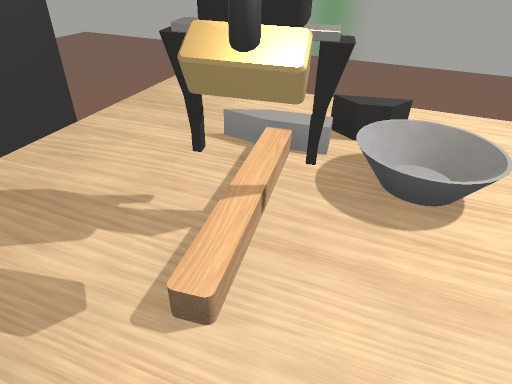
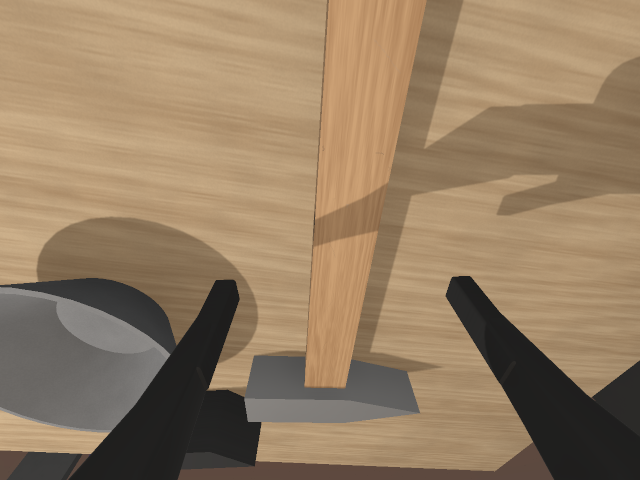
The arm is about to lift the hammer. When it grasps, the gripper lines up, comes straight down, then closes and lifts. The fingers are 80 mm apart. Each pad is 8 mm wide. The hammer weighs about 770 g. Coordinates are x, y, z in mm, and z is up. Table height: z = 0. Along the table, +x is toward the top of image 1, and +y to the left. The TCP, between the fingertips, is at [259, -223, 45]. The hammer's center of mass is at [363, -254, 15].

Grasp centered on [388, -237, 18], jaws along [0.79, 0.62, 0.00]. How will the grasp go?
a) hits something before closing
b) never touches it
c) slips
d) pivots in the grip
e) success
a
